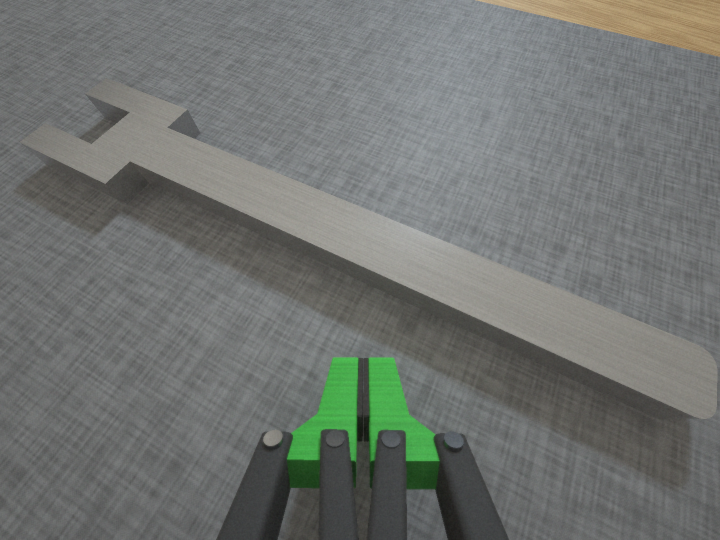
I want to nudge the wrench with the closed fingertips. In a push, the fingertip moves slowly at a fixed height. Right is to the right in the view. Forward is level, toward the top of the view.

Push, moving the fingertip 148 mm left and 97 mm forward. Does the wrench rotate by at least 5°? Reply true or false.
false
